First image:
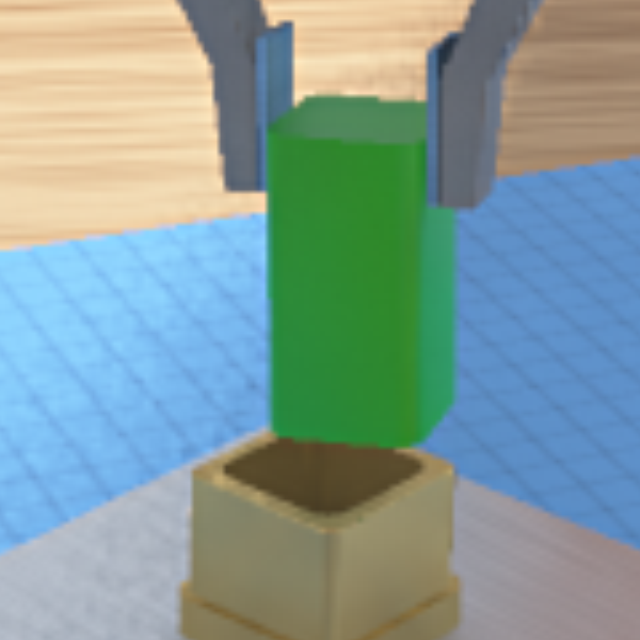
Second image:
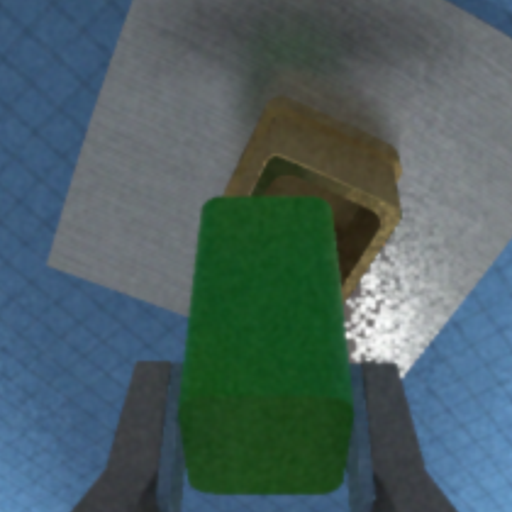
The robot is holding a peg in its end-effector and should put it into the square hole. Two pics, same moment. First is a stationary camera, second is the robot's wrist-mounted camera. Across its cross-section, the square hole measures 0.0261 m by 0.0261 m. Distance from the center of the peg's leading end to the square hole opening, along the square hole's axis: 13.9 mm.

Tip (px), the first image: (363,414)
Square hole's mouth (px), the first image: (324,467)
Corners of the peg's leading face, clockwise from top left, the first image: (312,381), (460,395), (417,450), (262,435)
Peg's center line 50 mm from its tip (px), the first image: (362,119)
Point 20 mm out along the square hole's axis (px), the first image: (326,359)
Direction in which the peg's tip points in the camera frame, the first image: [-0.02, 0.97, 0.23]
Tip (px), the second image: (266,248)
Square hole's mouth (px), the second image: (307,238)
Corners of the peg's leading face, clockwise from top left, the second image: (199,196), (333,196), (326,296), (206,295)
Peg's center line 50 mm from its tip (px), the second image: (265,449)
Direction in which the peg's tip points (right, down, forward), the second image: [0.02, -0.78, 0.63]
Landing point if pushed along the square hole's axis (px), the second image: (270,214)
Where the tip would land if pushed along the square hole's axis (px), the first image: (361,491)

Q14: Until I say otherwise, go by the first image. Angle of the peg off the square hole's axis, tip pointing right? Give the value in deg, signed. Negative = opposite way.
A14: +1.8

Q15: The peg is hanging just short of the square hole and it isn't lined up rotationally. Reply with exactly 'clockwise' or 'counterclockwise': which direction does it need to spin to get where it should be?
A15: clockwise

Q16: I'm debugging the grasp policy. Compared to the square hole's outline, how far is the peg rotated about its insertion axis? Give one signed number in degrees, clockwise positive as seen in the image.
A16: -23.9°

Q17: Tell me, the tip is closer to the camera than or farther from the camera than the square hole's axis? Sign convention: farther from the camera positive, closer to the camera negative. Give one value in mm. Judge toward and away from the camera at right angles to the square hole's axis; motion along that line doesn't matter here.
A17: -8.1

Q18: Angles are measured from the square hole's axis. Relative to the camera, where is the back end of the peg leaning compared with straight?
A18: Away from the camera

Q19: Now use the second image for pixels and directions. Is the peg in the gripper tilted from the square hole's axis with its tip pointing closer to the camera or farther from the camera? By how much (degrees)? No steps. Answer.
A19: Closer, 4.8 degrees
